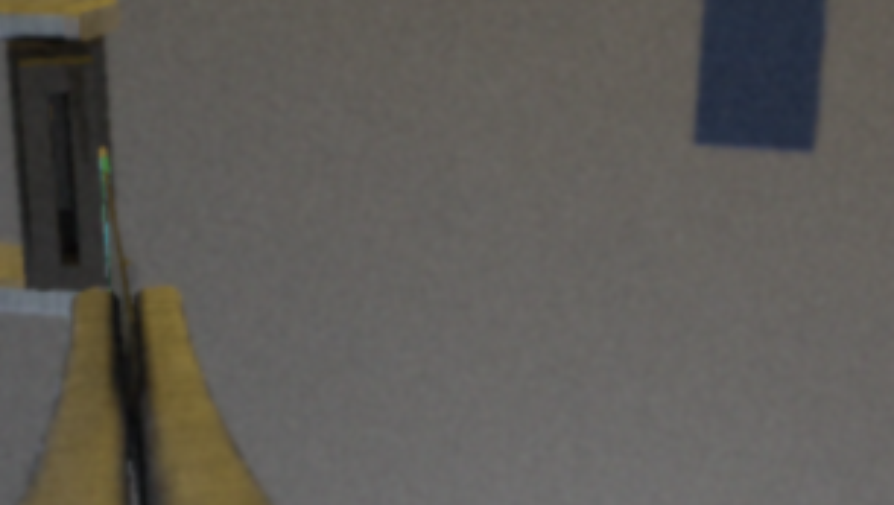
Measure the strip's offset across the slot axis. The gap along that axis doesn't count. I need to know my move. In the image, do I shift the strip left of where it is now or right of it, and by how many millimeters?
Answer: Left of it, 4 mm
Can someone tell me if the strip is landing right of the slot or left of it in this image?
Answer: It's landing right of it.
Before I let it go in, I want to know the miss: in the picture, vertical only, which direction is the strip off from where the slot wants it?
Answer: Down
